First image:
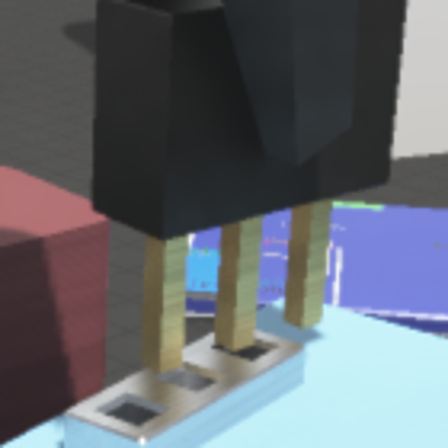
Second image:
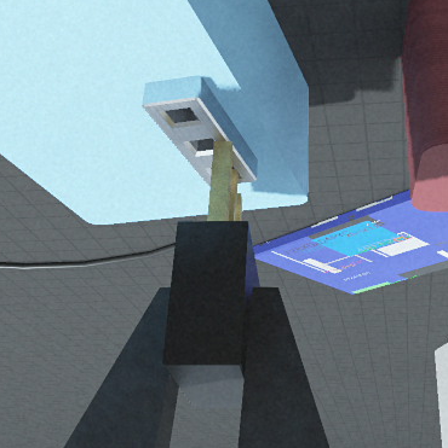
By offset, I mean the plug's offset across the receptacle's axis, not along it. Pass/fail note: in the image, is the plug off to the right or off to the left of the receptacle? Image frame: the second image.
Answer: Off to the right

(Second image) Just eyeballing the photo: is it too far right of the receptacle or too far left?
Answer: It's too far right.

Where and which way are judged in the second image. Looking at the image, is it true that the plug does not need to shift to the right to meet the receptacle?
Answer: Yes

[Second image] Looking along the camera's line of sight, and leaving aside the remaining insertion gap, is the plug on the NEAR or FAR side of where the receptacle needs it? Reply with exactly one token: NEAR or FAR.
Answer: FAR

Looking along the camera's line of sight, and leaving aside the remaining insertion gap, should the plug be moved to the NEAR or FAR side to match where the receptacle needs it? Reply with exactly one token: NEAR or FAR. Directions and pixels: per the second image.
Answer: NEAR

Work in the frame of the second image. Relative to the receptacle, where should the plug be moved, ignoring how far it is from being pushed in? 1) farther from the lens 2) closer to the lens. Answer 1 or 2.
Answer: 2

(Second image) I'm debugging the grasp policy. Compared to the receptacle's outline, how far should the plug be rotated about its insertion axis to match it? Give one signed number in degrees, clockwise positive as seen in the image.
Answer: -14°

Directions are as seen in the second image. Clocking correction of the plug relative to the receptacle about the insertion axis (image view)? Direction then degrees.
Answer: CCW 14 deg
